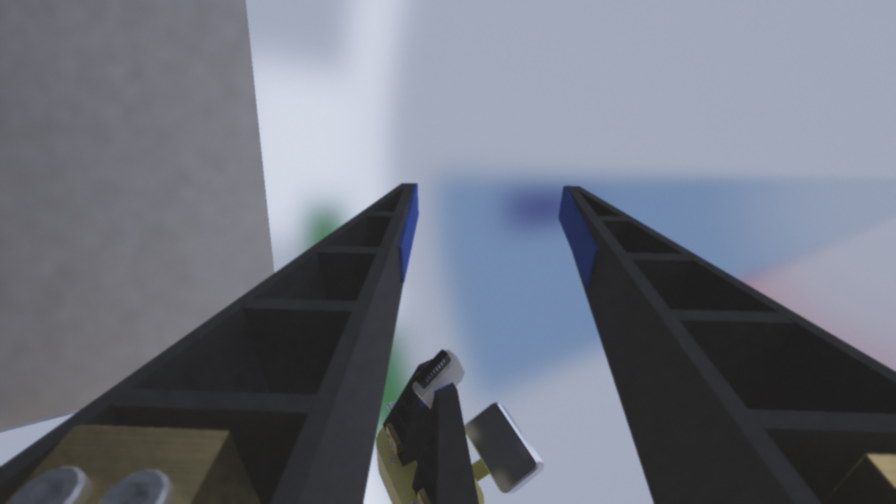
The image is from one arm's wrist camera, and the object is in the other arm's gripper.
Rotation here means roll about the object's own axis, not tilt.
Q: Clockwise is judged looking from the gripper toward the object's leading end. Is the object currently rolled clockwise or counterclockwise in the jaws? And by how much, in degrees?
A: 14.3° clockwise
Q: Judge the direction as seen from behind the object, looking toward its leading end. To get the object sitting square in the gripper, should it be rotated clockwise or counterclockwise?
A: Counterclockwise
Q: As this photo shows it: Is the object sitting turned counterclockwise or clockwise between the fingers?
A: Counterclockwise
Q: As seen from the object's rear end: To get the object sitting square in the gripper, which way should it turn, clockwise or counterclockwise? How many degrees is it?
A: 14.3° counterclockwise
